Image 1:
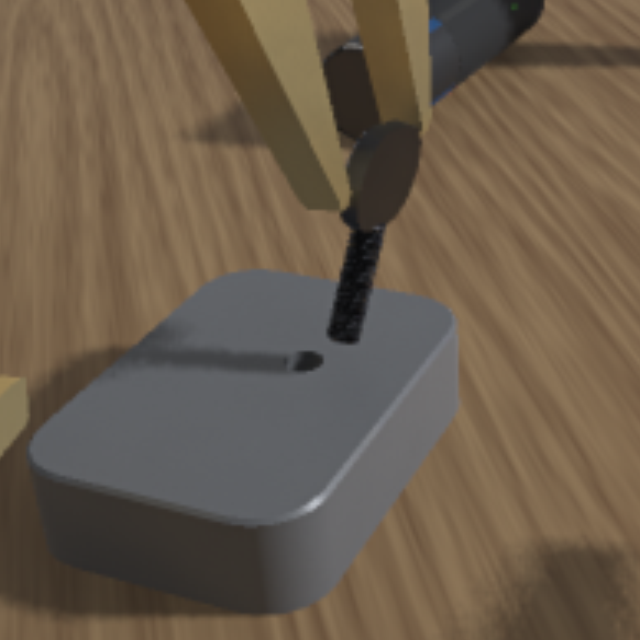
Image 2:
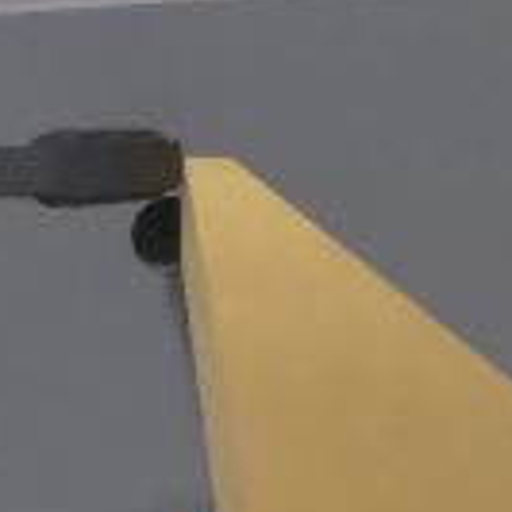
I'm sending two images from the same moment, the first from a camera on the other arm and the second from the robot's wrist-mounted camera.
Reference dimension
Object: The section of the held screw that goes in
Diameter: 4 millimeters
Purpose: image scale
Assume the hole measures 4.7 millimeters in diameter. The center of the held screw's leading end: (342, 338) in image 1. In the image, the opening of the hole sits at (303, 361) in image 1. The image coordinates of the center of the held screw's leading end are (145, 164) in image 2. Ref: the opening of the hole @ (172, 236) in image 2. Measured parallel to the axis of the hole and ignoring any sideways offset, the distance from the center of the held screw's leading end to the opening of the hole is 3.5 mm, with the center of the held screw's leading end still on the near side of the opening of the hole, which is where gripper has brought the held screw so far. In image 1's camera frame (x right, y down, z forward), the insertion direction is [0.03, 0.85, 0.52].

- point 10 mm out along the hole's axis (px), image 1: (296, 285)
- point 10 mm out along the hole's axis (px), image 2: (163, 276)
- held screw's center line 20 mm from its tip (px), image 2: (12, 171)
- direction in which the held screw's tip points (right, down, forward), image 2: [0.38, 0.01, 0.93]
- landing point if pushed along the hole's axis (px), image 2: (149, 152)
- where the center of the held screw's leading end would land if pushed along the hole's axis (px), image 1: (344, 364)

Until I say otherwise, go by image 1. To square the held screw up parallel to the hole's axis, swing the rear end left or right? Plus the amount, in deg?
left, 16°

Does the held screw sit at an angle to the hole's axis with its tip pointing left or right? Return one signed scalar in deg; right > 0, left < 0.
-16

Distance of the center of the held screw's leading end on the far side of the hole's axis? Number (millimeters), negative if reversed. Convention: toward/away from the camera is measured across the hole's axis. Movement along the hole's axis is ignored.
-1.5

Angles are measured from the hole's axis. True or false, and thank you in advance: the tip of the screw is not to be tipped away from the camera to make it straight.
False

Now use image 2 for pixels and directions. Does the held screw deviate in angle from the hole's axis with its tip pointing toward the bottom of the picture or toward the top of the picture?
down
